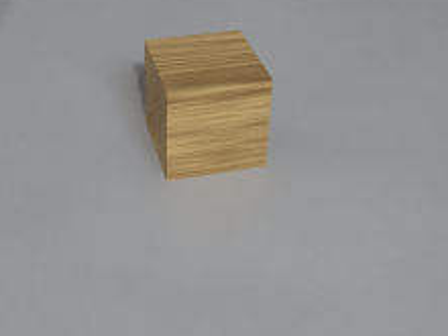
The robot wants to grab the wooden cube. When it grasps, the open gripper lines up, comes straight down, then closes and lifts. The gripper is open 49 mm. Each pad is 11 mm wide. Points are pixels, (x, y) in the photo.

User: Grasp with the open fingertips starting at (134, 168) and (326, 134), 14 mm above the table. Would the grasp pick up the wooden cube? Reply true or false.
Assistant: false
